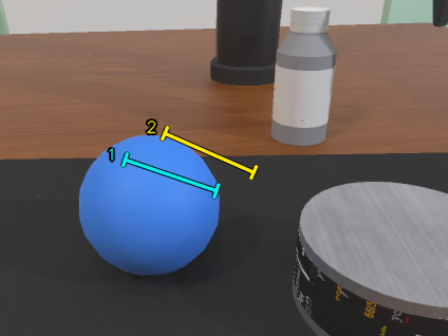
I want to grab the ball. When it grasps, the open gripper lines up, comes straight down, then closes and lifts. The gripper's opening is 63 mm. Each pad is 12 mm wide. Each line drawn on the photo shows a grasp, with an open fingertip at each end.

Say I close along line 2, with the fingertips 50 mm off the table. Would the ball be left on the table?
Yes.
